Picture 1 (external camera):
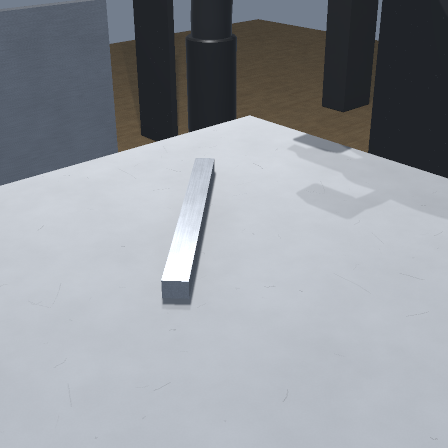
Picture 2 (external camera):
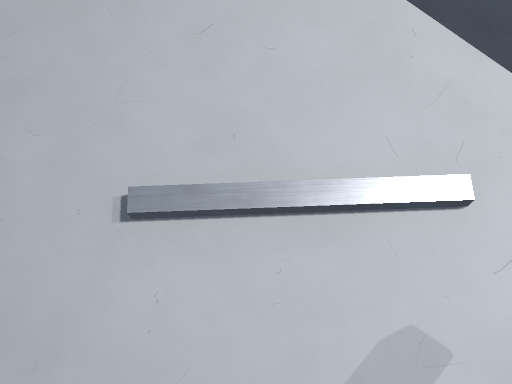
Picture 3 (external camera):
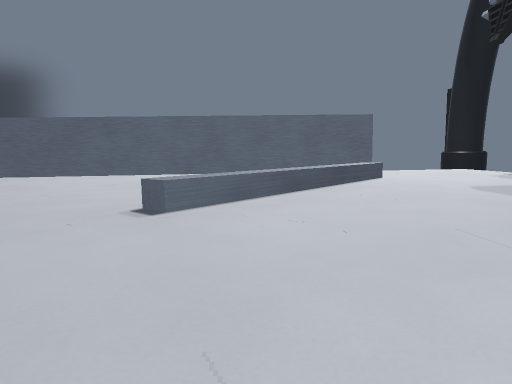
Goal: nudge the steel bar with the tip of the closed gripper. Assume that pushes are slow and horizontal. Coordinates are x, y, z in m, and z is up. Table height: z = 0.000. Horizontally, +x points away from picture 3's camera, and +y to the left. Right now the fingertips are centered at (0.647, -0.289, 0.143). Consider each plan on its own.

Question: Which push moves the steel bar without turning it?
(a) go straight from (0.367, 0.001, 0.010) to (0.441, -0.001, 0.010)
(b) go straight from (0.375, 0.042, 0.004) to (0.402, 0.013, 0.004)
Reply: (b)

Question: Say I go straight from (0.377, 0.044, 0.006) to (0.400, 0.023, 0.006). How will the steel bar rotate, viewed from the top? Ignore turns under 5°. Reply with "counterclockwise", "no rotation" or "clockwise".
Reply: no rotation

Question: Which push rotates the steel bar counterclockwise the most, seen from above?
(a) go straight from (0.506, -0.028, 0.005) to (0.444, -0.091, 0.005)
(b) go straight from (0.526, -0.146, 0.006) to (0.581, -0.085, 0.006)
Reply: (b)

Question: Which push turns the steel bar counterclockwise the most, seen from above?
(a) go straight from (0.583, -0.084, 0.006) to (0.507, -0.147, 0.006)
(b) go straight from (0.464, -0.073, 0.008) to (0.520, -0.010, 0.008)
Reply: (b)
